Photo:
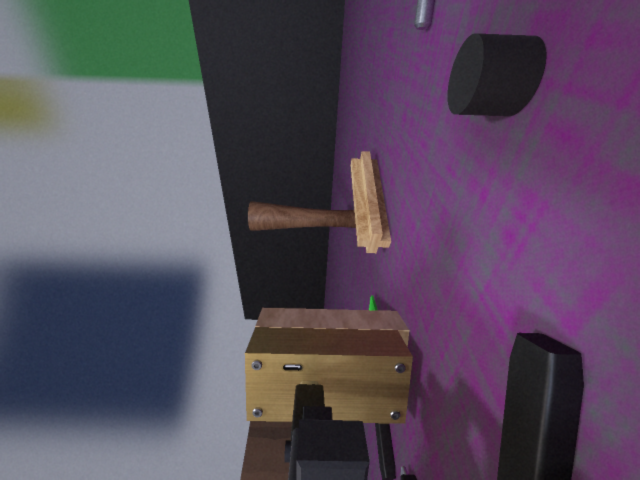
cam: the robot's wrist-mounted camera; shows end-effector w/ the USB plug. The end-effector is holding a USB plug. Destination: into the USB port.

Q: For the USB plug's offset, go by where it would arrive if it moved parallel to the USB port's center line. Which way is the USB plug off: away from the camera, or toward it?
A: away
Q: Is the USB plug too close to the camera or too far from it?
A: Too far
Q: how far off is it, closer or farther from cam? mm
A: farther, 8 mm
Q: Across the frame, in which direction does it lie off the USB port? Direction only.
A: right
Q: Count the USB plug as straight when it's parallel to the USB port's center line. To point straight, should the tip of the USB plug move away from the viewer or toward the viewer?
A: toward
